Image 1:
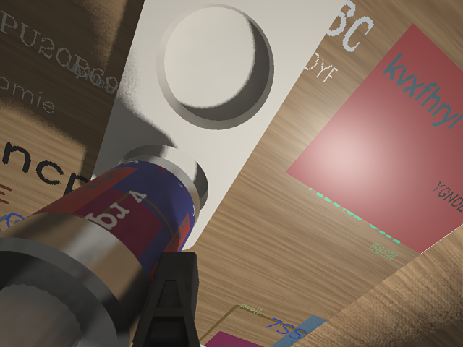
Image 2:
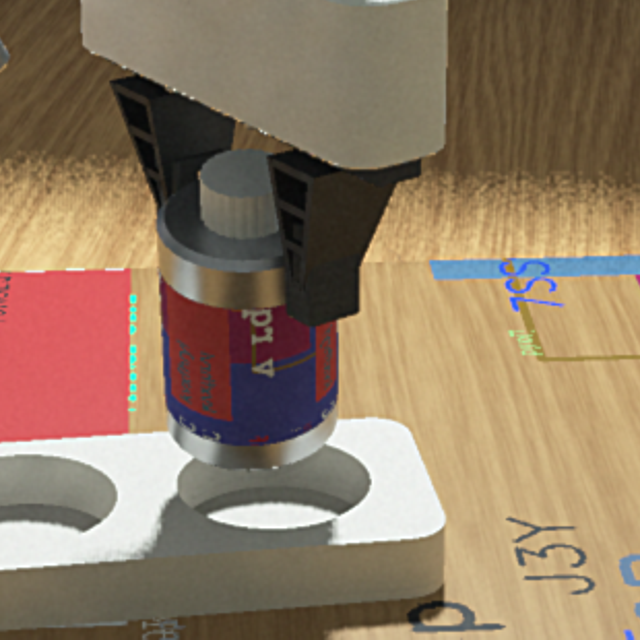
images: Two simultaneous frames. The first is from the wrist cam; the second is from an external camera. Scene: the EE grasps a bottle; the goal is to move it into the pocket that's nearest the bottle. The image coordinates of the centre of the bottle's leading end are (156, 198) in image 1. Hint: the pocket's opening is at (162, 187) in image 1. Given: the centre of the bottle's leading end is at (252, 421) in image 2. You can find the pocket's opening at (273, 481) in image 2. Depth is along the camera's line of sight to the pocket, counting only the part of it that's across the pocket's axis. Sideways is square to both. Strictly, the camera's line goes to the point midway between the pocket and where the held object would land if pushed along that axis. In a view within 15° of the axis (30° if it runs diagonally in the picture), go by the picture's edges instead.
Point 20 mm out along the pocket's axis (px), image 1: (152, 209)
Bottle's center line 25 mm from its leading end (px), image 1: (128, 227)
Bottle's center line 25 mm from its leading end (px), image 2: (250, 344)
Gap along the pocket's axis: 18.2 mm
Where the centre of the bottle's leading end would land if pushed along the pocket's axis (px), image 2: (252, 483)
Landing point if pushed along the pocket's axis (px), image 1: (164, 179)

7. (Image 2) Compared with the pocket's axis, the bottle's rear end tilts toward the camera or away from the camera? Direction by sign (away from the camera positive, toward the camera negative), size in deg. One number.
-12

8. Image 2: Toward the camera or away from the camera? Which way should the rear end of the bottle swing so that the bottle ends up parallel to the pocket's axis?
Away

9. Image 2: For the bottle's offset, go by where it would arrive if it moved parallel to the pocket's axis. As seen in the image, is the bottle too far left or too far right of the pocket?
Too far left

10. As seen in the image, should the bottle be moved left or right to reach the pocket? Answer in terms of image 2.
Right

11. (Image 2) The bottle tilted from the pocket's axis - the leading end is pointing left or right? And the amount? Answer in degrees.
Right, 1°

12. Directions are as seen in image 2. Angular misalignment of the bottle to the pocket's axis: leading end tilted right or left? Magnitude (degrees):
Right, 1°

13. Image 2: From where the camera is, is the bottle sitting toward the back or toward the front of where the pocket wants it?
front

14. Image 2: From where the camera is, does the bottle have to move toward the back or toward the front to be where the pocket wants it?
back

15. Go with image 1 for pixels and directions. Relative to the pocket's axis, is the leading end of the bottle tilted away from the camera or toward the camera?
Away

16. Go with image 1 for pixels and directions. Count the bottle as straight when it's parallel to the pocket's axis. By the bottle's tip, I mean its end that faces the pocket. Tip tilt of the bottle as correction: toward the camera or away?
As correction, the tip should be tilted 2° toward the camera.
